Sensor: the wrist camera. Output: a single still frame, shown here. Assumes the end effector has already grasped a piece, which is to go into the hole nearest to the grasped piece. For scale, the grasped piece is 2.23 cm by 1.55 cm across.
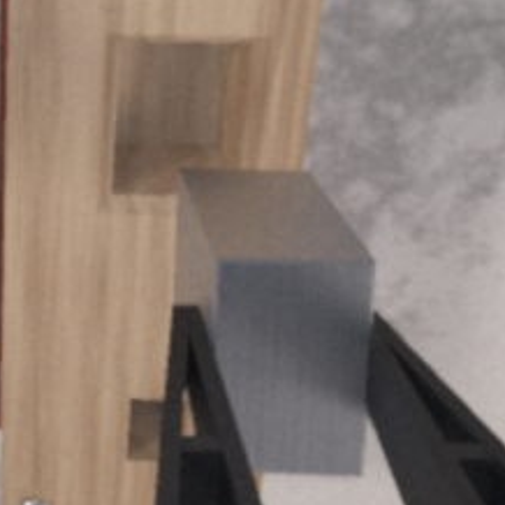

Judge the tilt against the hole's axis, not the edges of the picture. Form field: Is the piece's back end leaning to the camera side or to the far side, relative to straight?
The back end leans 14.4° to the camera side.

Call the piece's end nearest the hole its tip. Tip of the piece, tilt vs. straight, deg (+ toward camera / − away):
-14.4°

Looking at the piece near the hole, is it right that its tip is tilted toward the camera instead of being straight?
No

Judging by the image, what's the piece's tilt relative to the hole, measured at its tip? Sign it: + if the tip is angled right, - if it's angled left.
-3.9°

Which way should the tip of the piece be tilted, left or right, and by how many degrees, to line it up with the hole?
Right, 3.9 degrees

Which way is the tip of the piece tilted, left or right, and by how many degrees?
Left, 3.9 degrees

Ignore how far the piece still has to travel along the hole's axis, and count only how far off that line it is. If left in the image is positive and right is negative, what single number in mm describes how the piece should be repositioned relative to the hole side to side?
+3 mm

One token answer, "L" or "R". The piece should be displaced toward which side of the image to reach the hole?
L

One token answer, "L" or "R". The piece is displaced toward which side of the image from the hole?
R

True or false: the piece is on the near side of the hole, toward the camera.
False

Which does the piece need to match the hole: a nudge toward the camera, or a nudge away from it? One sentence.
It needs a nudge toward the camera.
